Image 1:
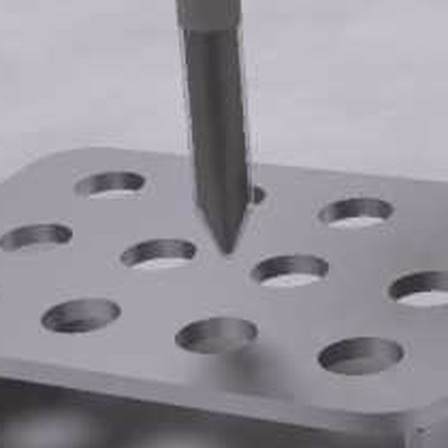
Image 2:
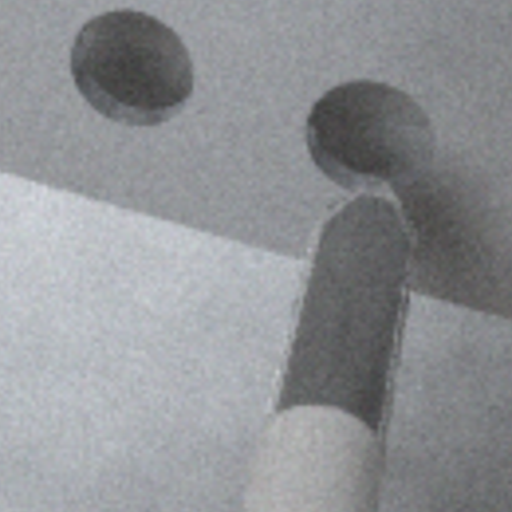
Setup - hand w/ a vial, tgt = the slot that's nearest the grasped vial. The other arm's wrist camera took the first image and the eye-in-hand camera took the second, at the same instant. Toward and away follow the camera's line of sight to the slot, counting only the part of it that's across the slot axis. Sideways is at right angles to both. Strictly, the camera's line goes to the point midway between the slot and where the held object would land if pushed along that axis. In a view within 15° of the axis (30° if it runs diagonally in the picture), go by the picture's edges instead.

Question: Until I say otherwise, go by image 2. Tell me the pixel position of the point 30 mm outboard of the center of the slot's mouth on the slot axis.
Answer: (315, 315)
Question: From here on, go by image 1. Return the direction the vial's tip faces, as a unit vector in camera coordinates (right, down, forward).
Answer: [0.06, 0.84, 0.55]
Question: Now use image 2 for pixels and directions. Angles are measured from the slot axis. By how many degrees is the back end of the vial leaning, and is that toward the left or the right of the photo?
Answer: 2°, toward the right.
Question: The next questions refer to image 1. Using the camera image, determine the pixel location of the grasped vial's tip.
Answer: (227, 256)
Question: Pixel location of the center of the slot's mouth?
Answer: (216, 335)
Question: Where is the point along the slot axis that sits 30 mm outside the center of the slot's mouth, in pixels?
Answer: (194, 155)
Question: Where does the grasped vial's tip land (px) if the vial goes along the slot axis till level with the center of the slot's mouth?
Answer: (236, 329)
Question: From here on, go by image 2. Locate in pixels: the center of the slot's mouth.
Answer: (369, 138)
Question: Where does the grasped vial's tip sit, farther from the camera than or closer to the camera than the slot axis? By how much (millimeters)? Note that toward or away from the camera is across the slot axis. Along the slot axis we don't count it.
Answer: closer, 3 mm
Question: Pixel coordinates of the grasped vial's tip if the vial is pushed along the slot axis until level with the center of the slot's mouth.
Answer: (396, 123)
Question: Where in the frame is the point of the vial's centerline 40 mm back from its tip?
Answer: (315, 480)
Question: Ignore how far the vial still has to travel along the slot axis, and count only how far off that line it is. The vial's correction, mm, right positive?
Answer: -2 mm
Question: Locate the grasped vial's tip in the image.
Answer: (376, 189)
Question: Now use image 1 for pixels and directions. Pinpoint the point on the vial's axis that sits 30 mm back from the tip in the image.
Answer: (213, 68)
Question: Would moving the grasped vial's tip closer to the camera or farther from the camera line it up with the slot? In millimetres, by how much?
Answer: closer, 1 mm
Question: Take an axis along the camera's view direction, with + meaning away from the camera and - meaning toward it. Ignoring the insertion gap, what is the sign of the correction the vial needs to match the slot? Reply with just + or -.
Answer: -
